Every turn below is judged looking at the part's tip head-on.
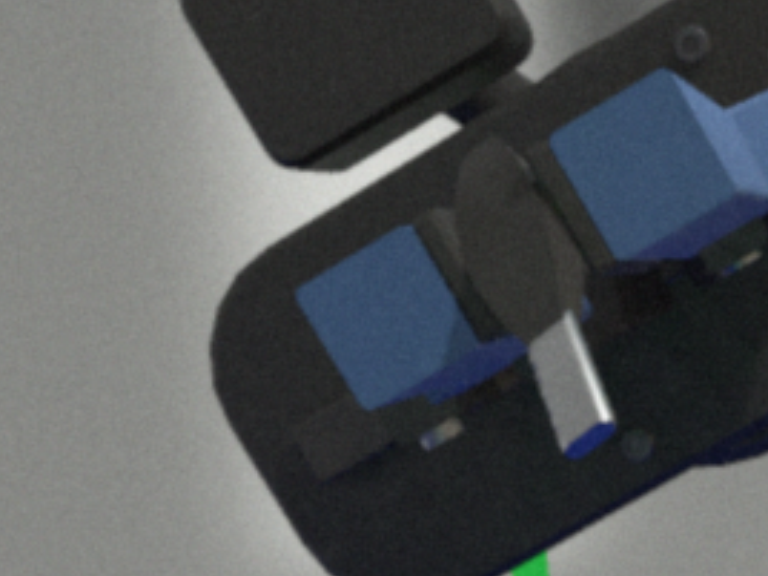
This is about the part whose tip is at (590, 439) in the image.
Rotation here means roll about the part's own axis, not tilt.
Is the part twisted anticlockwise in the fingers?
Yes
